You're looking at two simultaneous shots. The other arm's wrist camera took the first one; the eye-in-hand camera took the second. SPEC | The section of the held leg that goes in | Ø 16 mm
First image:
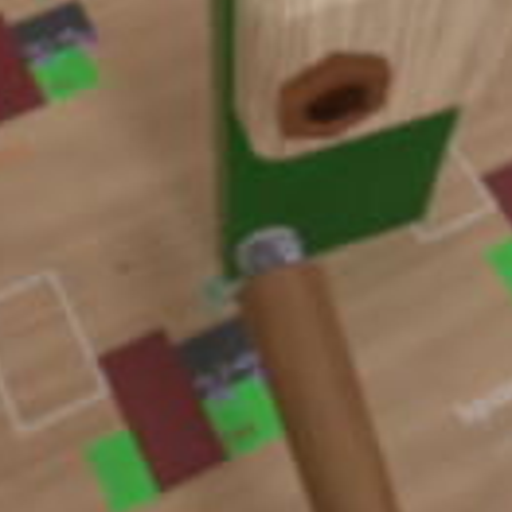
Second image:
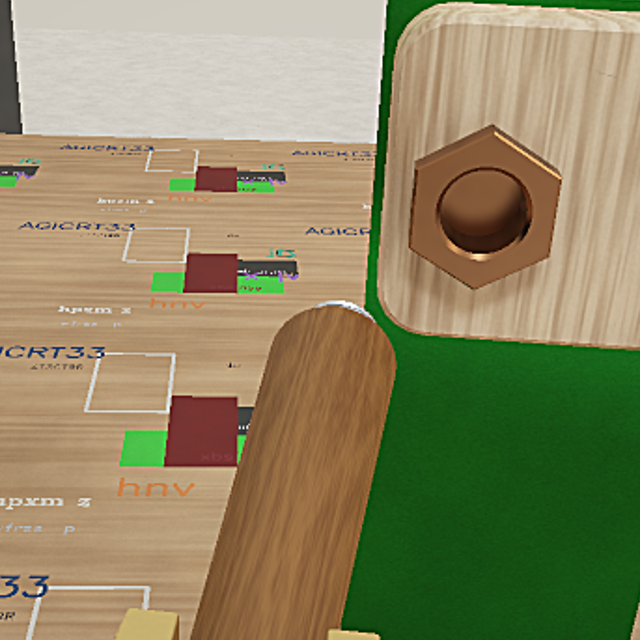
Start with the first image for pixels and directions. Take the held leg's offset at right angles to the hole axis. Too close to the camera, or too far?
Too far.
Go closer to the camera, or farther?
Closer.
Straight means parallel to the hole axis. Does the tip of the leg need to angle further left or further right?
Further left
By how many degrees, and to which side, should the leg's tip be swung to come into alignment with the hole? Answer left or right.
3.4 degrees, left
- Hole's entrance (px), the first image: (337,106)
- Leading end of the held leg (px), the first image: (265,243)
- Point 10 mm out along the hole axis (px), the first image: (353,139)
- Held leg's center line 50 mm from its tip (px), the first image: (330,435)
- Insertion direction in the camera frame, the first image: [-0.33, -0.81, 0.48]
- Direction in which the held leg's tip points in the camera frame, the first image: [-0.27, -0.83, 0.48]
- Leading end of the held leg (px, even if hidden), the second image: (339,336)
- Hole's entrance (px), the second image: (483,214)
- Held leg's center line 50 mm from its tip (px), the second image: (302,482)
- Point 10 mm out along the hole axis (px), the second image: (487,231)
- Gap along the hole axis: 21.1 mm
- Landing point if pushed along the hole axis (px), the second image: (344,293)
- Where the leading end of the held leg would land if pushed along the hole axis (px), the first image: (237,174)
